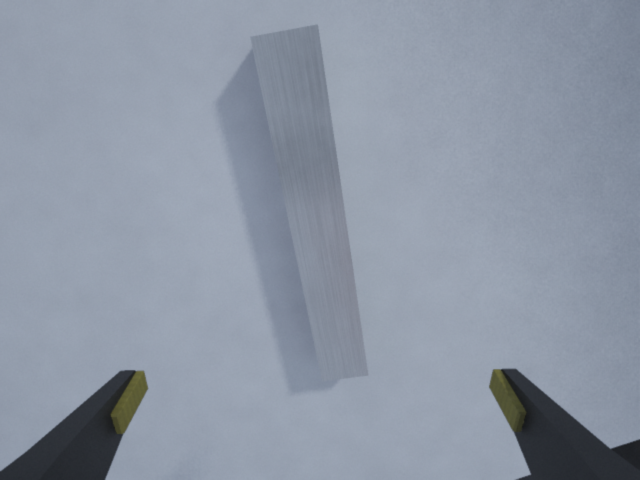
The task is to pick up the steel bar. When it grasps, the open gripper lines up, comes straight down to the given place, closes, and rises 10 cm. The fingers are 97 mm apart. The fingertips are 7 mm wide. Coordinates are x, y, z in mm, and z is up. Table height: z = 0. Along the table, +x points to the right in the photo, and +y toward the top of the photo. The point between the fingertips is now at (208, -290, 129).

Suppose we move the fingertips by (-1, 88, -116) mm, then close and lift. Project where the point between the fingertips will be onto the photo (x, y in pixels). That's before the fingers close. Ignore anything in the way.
(316, 50)

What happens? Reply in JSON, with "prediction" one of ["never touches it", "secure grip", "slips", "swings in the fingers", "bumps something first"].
{"prediction": "swings in the fingers"}

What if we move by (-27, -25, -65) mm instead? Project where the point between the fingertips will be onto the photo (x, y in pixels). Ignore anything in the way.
(260, 317)

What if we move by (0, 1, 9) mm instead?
(318, 402)

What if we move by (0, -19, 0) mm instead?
(318, 426)

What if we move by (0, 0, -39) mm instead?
(318, 302)
